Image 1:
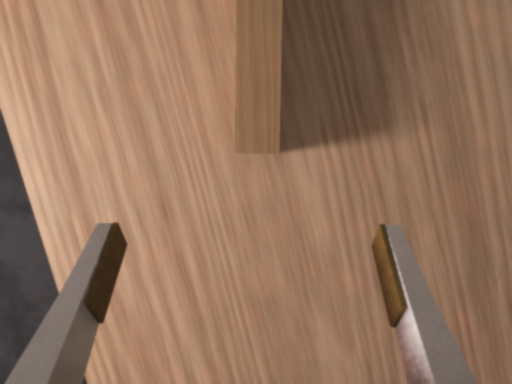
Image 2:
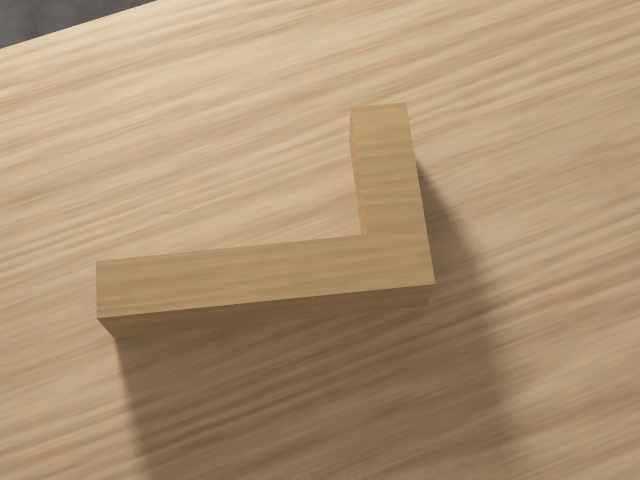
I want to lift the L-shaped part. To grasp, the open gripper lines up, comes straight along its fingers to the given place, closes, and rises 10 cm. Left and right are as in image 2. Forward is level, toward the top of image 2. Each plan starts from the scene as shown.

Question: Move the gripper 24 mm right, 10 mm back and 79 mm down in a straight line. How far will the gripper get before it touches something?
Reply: All the way

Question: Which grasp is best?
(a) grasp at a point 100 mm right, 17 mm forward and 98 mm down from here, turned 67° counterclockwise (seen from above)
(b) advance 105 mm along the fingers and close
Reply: (b)

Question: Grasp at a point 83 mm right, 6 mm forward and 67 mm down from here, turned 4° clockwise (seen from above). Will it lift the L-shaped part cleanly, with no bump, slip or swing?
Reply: No.

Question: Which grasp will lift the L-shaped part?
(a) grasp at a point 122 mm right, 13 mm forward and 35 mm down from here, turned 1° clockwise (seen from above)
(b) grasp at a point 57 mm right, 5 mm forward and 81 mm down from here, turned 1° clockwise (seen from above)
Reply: (b)

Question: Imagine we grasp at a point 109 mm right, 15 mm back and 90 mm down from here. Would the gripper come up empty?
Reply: No

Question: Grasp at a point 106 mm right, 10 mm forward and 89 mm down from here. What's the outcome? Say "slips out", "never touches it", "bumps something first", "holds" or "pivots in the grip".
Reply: holds
